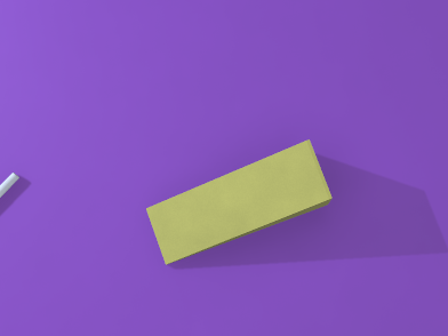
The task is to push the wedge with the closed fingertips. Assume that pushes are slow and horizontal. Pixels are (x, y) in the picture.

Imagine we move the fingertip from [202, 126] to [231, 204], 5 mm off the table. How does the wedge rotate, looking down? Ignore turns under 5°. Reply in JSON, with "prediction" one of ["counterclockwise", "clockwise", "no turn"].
{"prediction": "counterclockwise"}
